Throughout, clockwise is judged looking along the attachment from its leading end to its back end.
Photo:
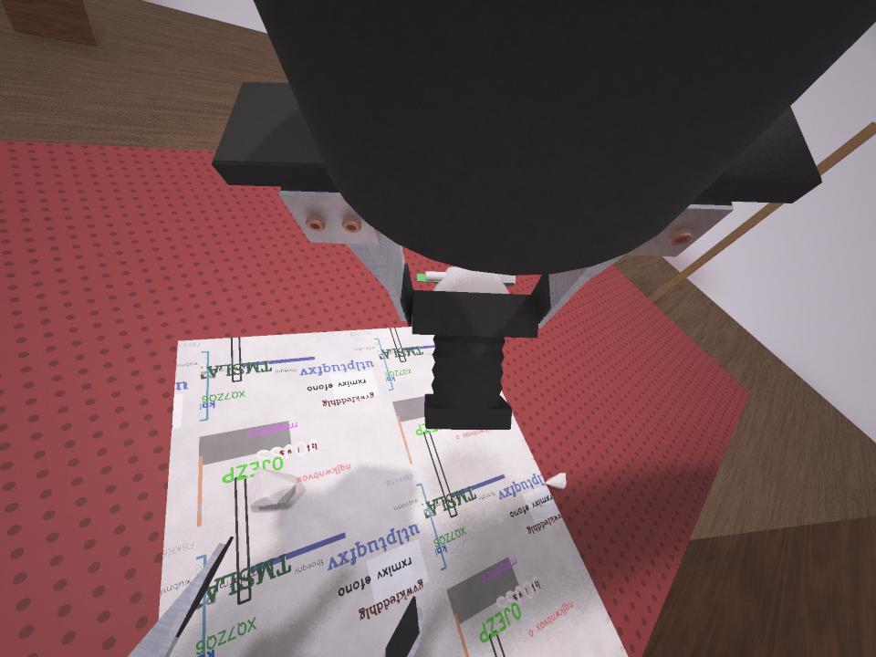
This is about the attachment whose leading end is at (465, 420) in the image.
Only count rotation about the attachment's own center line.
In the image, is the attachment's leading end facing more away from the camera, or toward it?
Away

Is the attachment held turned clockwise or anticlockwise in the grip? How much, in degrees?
Clockwise, 7°

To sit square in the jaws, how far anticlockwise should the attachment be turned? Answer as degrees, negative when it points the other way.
7
